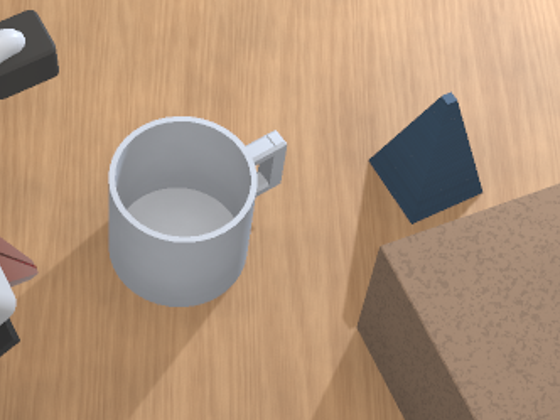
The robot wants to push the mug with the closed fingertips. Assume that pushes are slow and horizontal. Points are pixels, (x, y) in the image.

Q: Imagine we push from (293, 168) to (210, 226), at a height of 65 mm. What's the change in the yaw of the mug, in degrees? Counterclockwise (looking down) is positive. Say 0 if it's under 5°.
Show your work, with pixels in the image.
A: In the image, it goes mostly left.
The center of mass is at (188, 214). Projected to the push's height, it's at (190, 184).
The push's line passes below the center of mass.
Pushing left, below the center of mass, turns it clockwise.
Answer: -39
